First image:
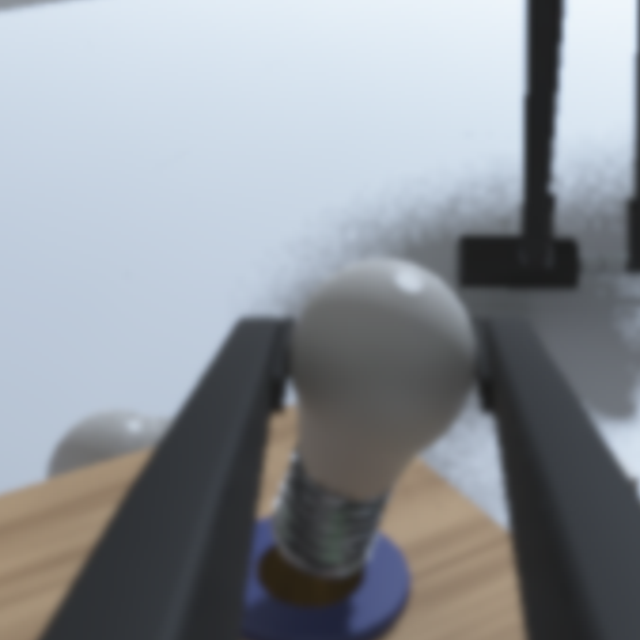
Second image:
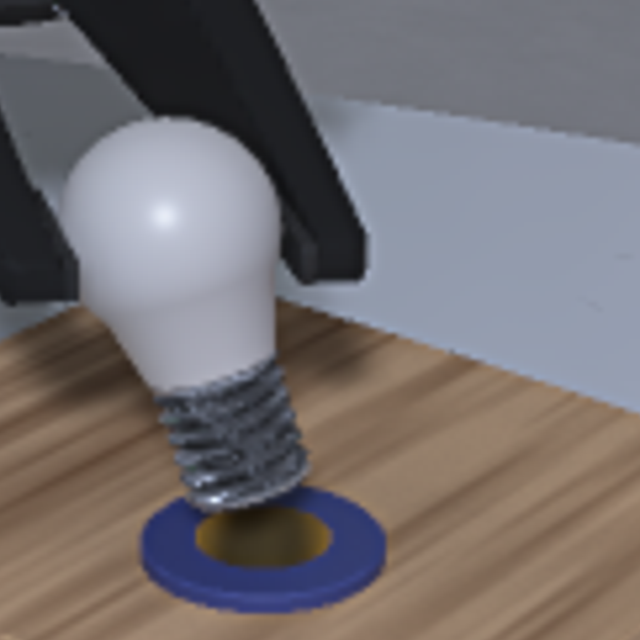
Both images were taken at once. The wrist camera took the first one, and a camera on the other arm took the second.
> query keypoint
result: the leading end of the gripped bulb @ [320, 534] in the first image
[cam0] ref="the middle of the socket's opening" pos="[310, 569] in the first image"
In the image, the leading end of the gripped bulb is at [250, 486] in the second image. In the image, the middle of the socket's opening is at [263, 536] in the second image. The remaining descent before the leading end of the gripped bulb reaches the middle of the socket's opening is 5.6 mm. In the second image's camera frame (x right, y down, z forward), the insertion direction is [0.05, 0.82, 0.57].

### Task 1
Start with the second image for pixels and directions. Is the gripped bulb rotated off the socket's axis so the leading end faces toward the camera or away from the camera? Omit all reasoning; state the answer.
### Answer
Toward
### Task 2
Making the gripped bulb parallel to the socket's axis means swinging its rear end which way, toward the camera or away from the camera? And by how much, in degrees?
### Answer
Toward, 9°
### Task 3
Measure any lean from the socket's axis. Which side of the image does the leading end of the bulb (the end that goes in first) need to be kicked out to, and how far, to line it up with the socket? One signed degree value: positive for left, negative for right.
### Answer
16°
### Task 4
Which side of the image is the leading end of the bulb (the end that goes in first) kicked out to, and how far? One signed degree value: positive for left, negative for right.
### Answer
-16°
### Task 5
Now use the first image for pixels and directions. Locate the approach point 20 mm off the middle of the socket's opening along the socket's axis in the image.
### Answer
[317, 423]
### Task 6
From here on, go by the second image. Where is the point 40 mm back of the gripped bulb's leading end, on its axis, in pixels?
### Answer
[135, 129]
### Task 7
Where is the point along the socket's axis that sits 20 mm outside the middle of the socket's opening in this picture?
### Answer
[262, 364]
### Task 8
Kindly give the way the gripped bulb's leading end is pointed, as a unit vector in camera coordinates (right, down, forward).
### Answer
[0.32, 0.86, 0.39]
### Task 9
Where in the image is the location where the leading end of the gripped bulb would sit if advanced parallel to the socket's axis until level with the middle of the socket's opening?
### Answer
[250, 533]
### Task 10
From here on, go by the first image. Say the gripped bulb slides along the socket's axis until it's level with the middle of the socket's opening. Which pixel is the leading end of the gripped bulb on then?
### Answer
[318, 575]
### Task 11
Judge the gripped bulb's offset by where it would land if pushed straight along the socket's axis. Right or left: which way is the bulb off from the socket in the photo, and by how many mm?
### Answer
Right, 1.1 mm
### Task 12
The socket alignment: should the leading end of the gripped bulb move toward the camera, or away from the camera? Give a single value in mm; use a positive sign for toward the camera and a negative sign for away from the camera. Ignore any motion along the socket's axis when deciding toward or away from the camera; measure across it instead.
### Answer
-1.0
